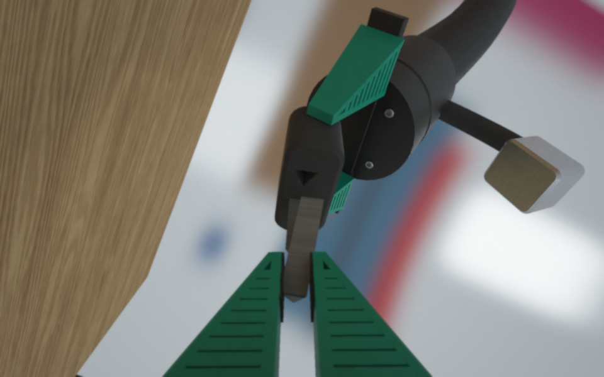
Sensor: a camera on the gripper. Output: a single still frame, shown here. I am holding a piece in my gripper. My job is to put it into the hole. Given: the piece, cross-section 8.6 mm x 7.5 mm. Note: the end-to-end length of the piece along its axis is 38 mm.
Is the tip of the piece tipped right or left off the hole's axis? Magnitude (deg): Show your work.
Tip at (312, 201)
30 mm back along its center line: (297, 274)
If it were straight, that would be at (312, 267)
The difference has a component of 14.3 px left
At about 3.11 px/mm, that's 14.3 / 3.11 = 4.6 mm
Its rear end leans asin(4.6 / 30) = 9° that way, so its tip points right
Final answer: right, 9°
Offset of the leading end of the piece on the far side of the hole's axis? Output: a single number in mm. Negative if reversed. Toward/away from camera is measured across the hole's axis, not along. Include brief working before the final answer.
Tip at (312, 201), hole at (304, 176)
Gap along the axis ≈ 10.4 mm
Pushed straight in, it lands at (312, 183)
Its miss has a component of 6.9 px away from the camera
Scale that way ≈ 1.89 px/mm
Offset = 6.9 / 1.89 = 3.7 mm
Final answer: 3.7
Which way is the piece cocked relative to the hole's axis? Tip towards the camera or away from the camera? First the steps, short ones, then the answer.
Tip at (312, 201)
30 mm back along its center line: (297, 274)
If it were straight, that would be at (312, 267)
The difference has a component of 9.3 px away from the camera
At about 1.8 px/mm, that's 9.3 / 1.8 = 5.2 mm
Its rear end leans asin(5.2 / 30) = 10° that way, so its tip points towards the camera
Final answer: towards
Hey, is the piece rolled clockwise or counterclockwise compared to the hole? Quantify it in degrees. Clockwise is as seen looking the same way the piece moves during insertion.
counterclockwise, 9°
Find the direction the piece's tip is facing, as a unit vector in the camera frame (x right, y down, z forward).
[0.18, -0.77, 0.61]
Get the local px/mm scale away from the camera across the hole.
1.9
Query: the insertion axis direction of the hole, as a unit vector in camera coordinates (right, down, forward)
[0.03, -0.66, 0.75]
